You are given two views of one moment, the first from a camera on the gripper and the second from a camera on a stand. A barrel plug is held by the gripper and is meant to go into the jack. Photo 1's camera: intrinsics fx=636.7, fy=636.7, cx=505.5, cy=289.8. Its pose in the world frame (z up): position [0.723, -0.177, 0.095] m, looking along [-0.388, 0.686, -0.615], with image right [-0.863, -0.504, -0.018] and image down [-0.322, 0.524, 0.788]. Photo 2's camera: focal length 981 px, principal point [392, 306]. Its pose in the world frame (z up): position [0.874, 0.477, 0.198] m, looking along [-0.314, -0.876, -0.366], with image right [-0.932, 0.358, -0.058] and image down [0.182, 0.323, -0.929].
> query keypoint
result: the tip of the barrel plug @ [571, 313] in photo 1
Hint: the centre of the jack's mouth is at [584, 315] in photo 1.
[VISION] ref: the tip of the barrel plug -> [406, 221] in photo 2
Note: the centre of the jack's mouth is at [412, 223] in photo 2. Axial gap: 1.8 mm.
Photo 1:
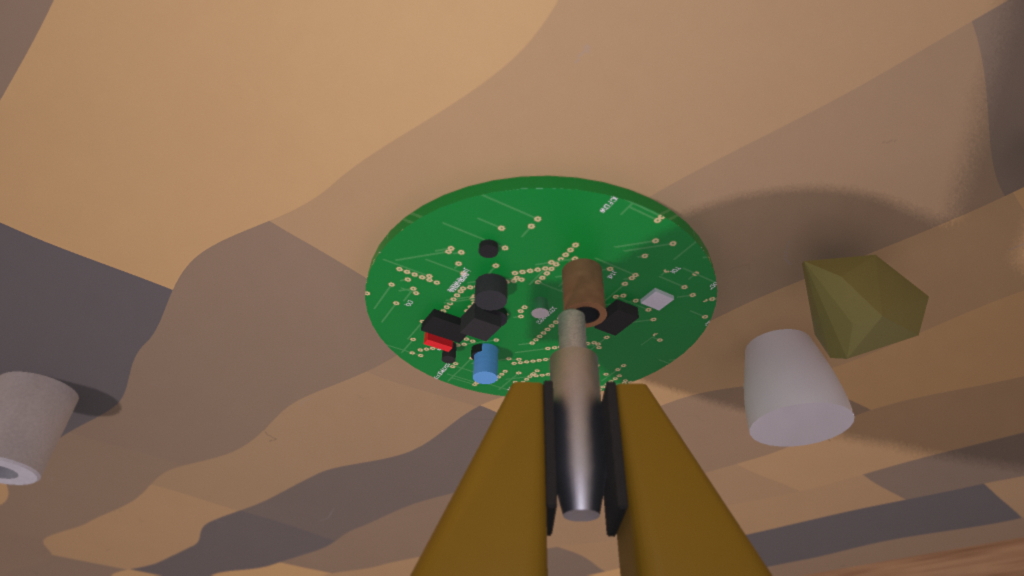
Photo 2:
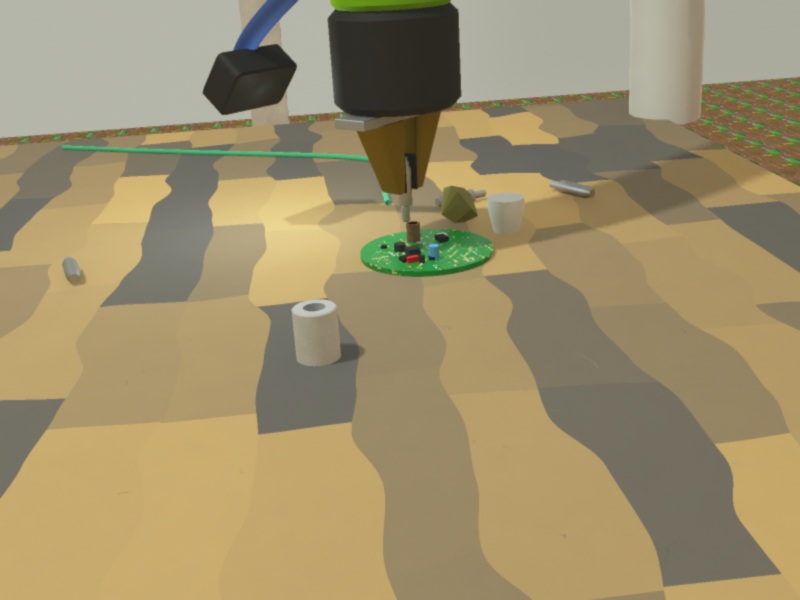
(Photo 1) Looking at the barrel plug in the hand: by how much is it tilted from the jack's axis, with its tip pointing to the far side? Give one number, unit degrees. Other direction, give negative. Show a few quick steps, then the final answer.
If it were straight, the barrel plug would be seen about 54° from end-on
It's seen about 54° from end-on
Its rear end leans 54 - 54 = 0°
=> 0

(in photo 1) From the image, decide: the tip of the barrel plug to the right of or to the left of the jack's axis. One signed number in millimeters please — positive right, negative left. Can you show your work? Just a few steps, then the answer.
Tip at [571, 313], jack at [584, 315]
Gap along the axis ≈ 1.8 mm
Pushed straight in, it lands at [570, 306]
Its miss has a component of 13.4 px left
Scale that way ≈ 4.79 px/mm
Offset = 13.4 / 4.79 = 2.8 mm
=> -2.8

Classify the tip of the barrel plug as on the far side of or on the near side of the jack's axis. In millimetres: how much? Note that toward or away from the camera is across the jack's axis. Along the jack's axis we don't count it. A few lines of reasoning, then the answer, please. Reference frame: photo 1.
Photo 1: tip at [571, 313], jack at [584, 315]
Photo 2: tip at [406, 221], jack at [412, 223]
Let g be the gap along the axis, d the offset away from photo 1's camera, and s the offset to the right in photo 1
s ≈ -2.8 mm
In photo 1 it looks -0.4 mm out along the axis: 0.81 g + 0.58 d + 0.01 s = -0.4
In photo 2 it looks -4.2 mm across the axis (right is positive): 0.86 d + 0.52 s = -4.2
Solving: g = 1.8 mm, d = -3.2 mm
=> near side, 3.2 mm

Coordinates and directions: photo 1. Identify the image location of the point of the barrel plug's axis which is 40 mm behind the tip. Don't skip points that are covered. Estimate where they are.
[581, 507]

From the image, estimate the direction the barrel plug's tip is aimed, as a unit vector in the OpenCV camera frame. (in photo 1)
[0.02, -0.79, 0.61]

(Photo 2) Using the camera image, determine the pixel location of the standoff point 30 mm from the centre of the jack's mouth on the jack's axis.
[410, 177]

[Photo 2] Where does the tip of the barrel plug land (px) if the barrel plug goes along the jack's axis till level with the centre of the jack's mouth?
[406, 223]

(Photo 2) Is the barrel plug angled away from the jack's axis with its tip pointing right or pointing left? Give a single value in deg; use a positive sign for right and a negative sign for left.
0
